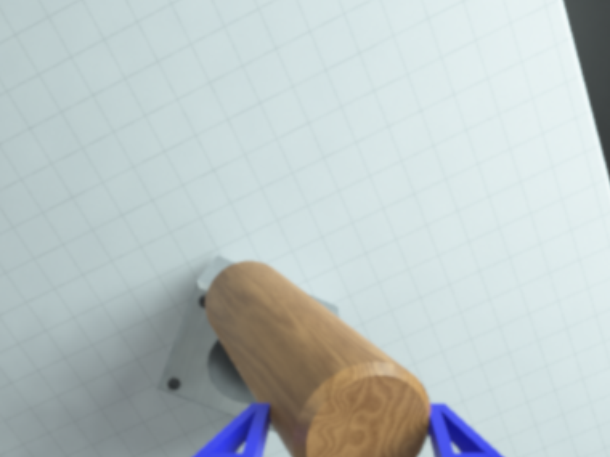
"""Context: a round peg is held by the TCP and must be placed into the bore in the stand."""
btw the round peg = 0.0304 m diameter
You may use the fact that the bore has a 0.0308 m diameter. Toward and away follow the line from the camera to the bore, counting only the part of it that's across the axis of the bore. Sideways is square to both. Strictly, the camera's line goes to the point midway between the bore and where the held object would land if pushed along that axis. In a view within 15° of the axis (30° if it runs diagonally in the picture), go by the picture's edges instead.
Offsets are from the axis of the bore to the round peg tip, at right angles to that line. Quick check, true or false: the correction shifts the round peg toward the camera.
False
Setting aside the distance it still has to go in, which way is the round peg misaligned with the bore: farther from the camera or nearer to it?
Nearer
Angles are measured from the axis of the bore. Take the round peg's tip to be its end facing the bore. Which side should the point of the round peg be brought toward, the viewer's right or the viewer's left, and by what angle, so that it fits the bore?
The viewer's right, 18°
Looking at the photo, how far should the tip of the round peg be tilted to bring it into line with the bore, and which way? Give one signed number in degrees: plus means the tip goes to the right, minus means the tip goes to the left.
18°
